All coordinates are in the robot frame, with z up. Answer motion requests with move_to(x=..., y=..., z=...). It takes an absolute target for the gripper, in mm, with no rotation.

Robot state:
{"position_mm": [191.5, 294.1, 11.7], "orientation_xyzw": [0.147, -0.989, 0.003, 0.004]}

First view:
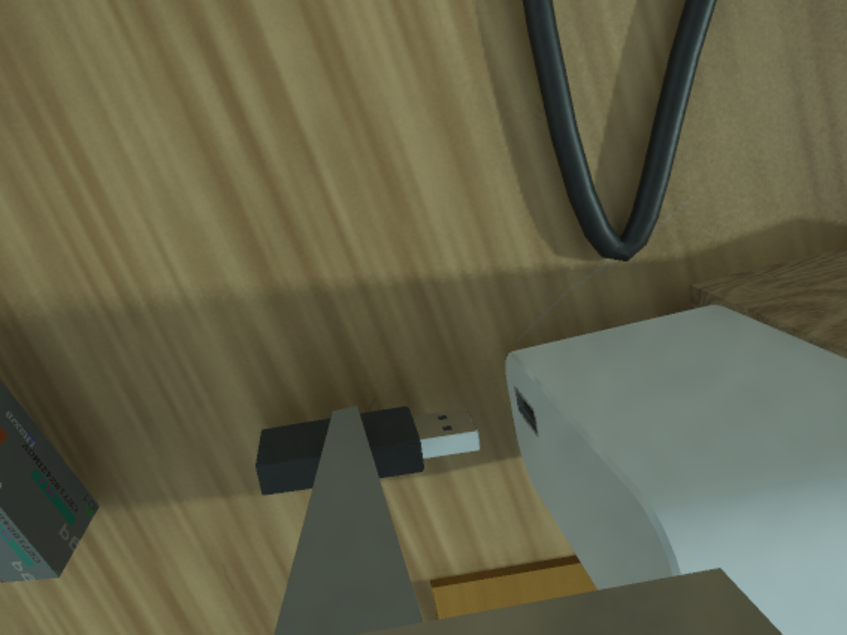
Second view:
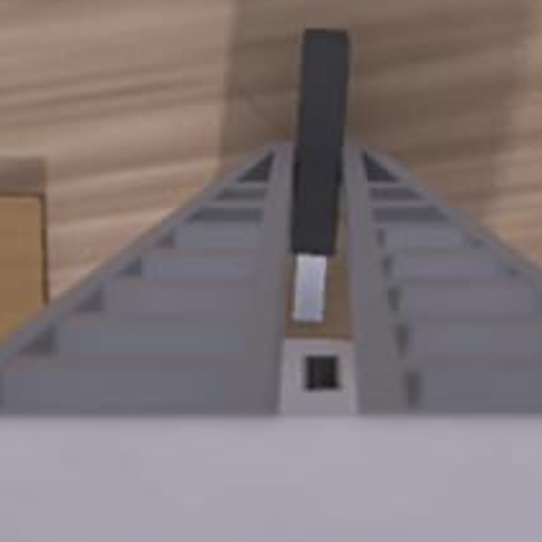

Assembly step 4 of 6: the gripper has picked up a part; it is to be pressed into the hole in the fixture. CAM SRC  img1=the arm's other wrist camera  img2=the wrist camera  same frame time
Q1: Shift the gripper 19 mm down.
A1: move_to(x=191.5, y=294.1, z=-7.3)
